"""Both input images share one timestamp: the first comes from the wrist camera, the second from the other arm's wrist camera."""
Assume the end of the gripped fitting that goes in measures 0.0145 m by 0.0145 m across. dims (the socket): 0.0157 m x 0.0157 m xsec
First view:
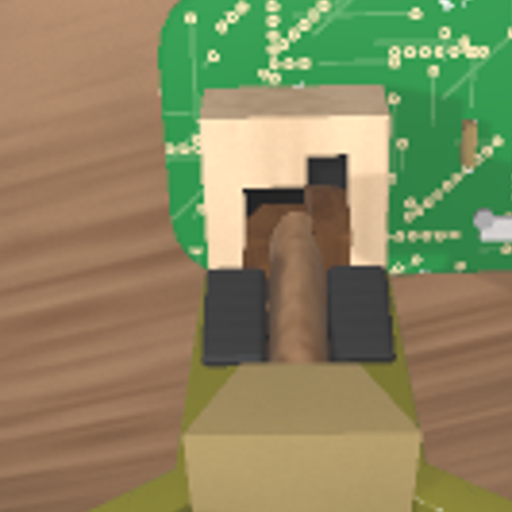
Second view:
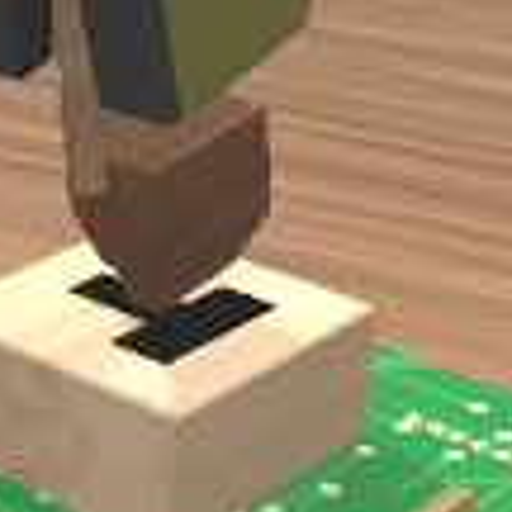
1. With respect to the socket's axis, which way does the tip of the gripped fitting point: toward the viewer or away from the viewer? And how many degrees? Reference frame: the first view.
8.6° toward

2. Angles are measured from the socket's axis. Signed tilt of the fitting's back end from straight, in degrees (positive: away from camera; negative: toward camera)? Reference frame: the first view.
+8.6°
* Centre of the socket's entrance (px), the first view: (296, 203)
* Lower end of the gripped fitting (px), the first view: (295, 211)
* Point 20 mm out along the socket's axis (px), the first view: (299, 273)
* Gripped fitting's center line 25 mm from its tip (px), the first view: (297, 328)
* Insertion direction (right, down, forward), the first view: [-0.03, -0.47, 0.88]
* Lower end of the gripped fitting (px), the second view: (154, 272)
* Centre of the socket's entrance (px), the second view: (152, 307)
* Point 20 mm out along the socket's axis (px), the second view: (161, 86)
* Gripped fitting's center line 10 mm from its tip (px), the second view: (146, 169)
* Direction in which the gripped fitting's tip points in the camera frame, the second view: [0.08, 0.84, 0.54]
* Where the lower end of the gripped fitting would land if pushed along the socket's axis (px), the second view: (153, 305)
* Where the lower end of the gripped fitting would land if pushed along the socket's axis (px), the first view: (295, 201)
